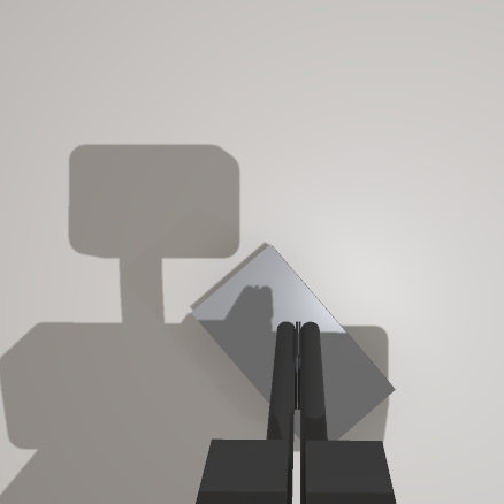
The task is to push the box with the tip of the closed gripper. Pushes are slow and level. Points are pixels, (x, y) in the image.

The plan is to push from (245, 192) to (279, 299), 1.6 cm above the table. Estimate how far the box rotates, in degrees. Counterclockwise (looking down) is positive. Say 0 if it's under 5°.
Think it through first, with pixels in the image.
In the image, it goes mostly down.
The center of mass is at (293, 346).
The push's line passes through the center of mass.
Pushing down, through the center of mass, slides it with almost no turn.
Answer: 0
